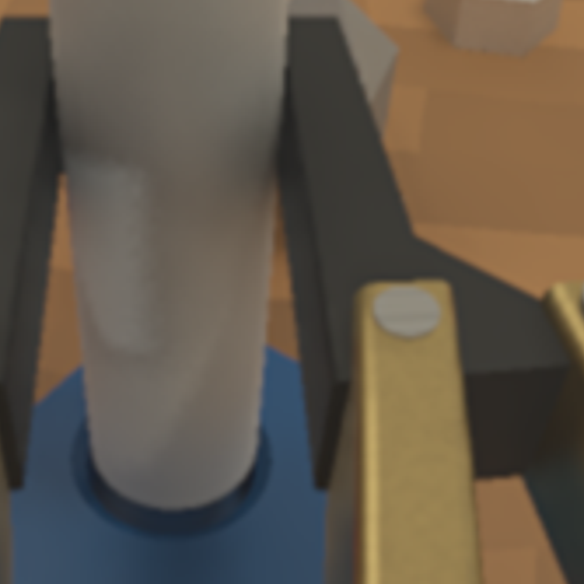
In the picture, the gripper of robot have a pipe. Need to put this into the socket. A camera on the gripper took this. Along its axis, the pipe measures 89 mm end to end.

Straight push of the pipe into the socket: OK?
Yes. It's lined up and straight, so push it straight in.
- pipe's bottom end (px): [173, 440]
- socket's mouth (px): [171, 455]
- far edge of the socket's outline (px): [171, 390]
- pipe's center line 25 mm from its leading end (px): [172, 319]
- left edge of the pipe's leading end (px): [91, 440]

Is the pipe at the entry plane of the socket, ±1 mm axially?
no
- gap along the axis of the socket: 3.2 mm
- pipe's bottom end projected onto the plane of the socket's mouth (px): [173, 453]
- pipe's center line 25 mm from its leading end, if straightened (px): [173, 318]
